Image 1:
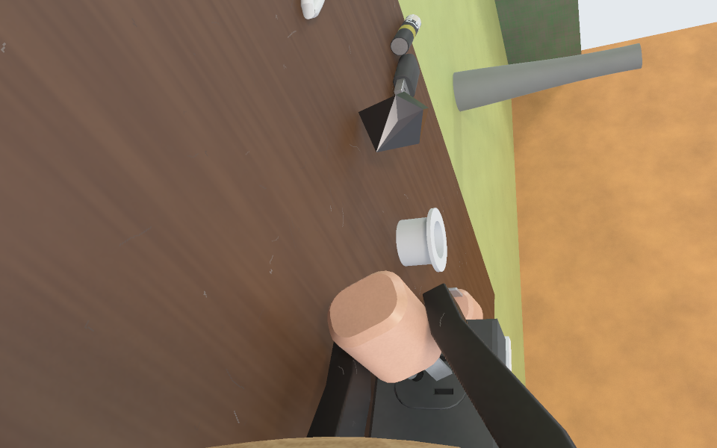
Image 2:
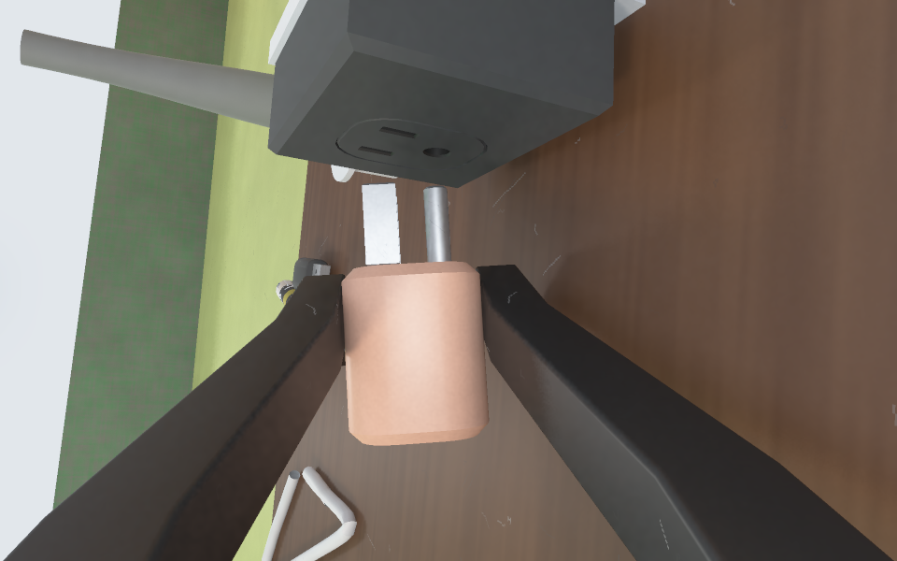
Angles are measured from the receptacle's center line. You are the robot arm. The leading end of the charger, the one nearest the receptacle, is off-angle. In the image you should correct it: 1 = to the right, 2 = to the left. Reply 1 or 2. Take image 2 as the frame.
1
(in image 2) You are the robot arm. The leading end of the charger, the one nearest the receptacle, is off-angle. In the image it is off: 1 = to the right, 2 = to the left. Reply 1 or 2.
2
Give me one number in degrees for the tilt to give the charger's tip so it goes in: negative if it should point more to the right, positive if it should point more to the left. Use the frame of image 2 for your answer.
-7°
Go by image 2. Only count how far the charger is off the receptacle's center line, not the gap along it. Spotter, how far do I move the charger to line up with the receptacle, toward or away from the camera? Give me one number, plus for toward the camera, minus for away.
-0.7 mm
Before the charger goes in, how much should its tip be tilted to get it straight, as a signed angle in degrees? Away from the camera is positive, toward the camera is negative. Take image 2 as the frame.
+4°
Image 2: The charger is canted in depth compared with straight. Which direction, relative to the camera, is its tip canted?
Toward the camera
